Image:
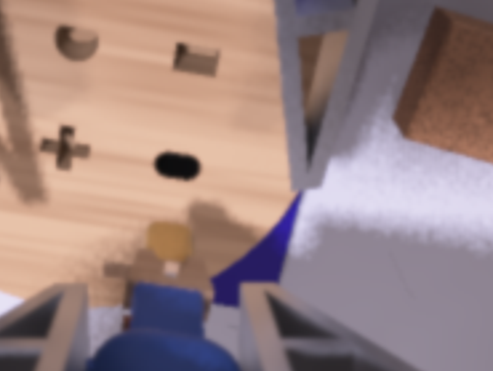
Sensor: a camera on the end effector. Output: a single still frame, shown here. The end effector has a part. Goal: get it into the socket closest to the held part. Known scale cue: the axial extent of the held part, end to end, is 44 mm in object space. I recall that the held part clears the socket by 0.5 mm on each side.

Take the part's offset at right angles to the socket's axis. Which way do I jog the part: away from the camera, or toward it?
away
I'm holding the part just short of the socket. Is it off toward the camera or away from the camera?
It's off toward the camera.
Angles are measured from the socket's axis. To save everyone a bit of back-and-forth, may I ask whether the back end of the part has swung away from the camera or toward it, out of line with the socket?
Toward
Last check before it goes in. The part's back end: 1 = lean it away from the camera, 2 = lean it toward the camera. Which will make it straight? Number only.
1
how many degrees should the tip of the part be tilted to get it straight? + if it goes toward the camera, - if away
+1.9°
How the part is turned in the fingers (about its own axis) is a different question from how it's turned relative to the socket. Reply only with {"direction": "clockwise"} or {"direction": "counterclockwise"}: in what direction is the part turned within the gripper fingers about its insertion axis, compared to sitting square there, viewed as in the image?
{"direction": "clockwise"}
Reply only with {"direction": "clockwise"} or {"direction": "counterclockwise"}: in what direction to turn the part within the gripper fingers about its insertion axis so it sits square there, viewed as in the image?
{"direction": "counterclockwise"}
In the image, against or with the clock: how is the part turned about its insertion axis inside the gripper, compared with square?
with the clock
